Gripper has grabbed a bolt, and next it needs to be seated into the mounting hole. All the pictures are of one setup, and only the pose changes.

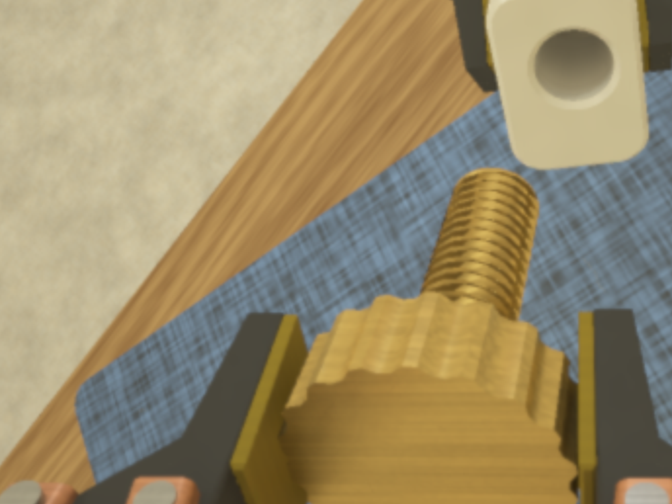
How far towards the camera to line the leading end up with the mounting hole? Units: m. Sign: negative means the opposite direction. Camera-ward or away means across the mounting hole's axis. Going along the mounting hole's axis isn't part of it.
0.002

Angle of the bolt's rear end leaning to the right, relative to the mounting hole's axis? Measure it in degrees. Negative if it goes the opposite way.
-5

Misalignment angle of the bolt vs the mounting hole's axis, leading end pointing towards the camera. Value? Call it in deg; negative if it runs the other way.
0

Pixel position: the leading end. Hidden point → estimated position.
[495, 202]

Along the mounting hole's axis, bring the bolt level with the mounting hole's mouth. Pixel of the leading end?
[510, 73]

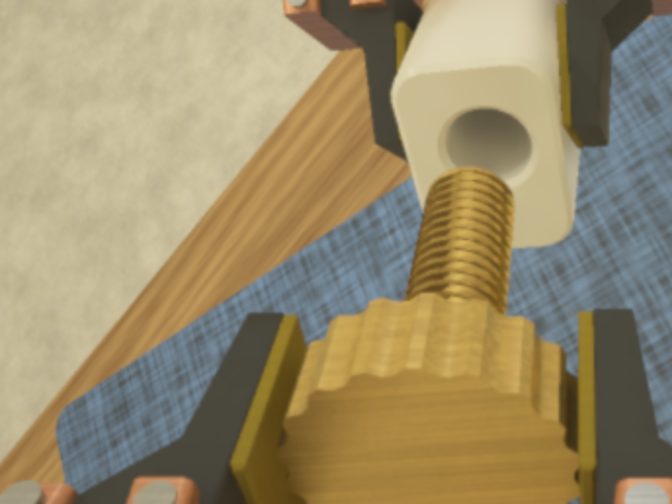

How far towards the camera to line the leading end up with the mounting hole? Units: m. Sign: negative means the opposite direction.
-0.003

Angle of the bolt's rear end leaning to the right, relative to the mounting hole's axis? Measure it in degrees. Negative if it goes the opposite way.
3

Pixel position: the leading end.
[471, 201]

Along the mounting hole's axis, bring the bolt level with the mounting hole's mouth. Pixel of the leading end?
[486, 136]

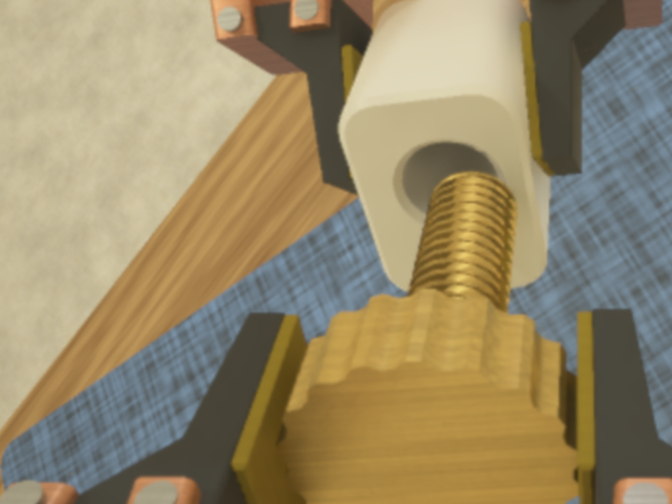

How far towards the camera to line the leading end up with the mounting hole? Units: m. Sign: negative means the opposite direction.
0.002

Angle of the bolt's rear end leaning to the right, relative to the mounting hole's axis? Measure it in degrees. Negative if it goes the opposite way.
-1

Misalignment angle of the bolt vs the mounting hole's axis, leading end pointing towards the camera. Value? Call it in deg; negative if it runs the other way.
-1

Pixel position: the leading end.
[473, 206]

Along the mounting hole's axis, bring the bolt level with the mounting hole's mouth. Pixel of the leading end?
[474, 201]

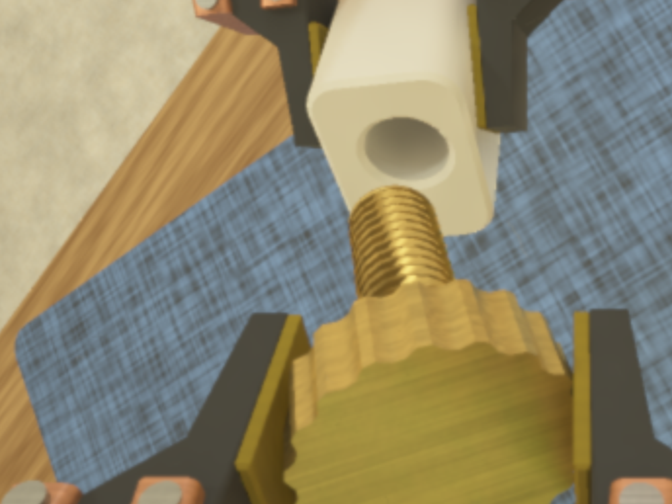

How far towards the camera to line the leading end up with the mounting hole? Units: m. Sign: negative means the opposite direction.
-0.007

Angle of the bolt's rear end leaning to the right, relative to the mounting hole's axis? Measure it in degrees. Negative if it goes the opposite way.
12

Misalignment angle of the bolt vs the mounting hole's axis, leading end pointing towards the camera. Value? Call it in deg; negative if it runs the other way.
-17

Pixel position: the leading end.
[392, 221]

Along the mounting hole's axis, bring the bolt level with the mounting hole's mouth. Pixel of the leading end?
[410, 128]

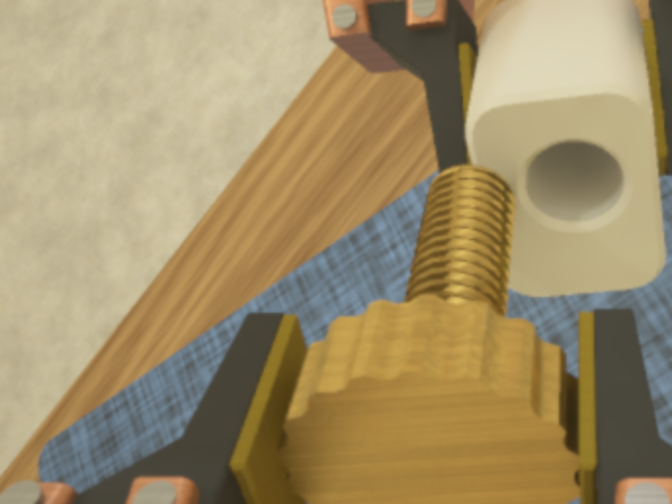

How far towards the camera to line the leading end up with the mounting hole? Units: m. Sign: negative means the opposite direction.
0.004

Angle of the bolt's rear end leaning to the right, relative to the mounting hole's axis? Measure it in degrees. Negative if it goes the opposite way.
0

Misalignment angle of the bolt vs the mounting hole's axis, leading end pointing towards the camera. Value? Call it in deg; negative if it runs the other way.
1

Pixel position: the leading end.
[471, 199]

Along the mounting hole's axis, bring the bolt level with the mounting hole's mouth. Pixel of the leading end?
[471, 197]
